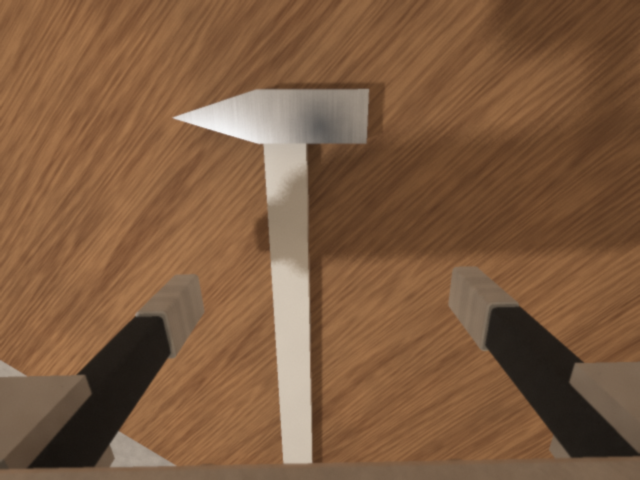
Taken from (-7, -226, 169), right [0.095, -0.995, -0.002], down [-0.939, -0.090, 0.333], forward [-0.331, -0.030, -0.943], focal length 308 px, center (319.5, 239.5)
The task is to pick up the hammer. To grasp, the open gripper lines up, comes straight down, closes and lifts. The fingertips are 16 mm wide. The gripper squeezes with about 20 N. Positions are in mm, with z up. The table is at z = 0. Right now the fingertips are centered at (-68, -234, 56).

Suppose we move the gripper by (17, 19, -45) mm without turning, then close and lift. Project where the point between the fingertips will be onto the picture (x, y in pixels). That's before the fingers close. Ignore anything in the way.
(291, 217)

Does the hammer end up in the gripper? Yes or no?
Yes

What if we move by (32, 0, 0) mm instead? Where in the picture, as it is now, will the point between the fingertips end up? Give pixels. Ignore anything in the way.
(333, 216)

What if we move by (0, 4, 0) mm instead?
(315, 289)

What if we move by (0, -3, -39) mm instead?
(330, 255)

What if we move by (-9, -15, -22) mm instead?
(353, 287)
